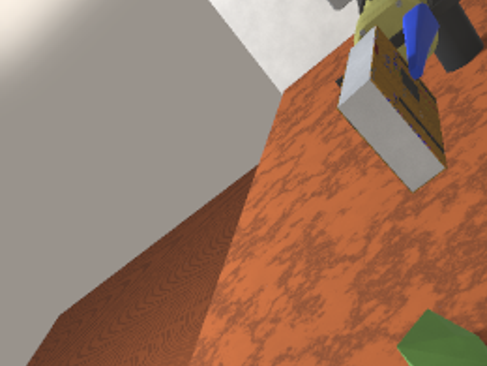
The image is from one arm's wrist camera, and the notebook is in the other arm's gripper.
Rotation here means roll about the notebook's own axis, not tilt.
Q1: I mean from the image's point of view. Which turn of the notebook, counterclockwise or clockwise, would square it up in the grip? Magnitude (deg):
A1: 5° clockwise
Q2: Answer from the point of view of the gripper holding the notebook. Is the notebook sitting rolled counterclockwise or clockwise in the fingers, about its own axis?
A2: clockwise
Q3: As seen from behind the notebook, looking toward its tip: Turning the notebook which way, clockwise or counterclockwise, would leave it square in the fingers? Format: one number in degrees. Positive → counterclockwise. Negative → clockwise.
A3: 5
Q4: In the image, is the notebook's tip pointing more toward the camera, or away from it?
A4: toward
